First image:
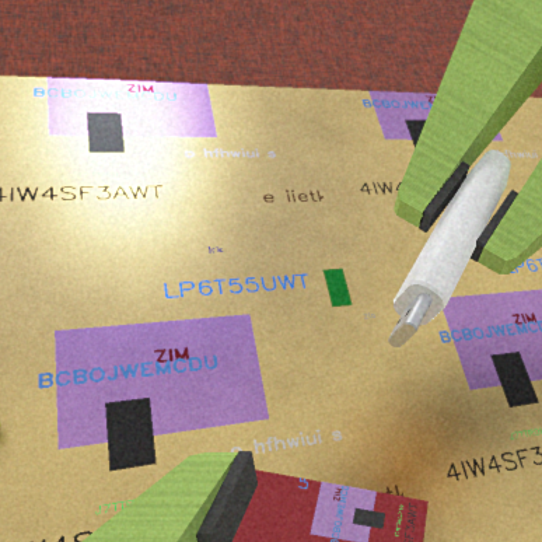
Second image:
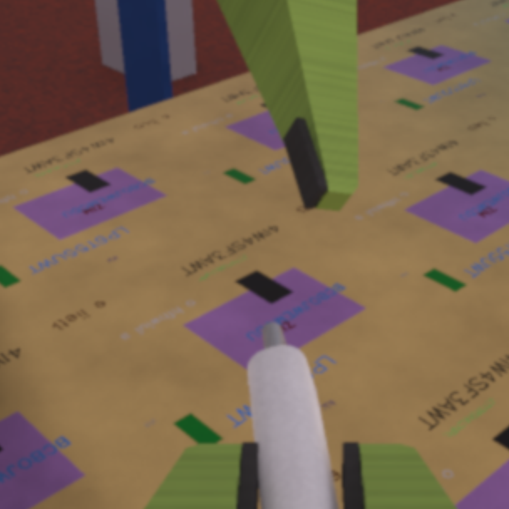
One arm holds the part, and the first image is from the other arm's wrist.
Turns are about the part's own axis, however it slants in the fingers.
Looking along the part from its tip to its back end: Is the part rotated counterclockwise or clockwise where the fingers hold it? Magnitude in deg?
clockwise, 14 degrees
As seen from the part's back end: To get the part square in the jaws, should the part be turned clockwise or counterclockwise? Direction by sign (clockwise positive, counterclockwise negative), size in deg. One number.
14
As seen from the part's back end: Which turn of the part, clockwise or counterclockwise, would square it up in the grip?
clockwise
